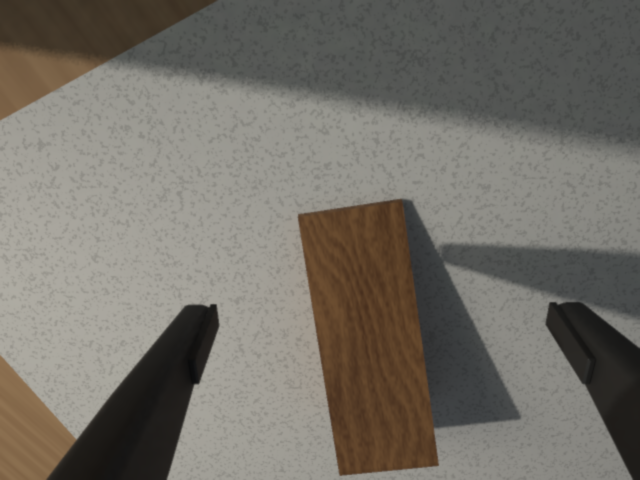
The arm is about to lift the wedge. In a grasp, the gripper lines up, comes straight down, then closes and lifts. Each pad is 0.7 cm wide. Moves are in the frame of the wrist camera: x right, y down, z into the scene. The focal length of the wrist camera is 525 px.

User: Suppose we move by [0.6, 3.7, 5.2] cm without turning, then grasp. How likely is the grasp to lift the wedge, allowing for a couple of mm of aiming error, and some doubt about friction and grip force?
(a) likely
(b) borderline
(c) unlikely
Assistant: c

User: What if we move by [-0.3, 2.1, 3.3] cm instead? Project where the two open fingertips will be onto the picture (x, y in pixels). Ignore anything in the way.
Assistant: [230, 367] and [492, 366]

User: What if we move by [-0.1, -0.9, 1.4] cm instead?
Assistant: [223, 273] and [520, 271]

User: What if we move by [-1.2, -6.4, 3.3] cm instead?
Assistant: [199, 96] and [461, 91]

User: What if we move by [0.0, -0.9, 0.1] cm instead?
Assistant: [219, 279] and [545, 277]
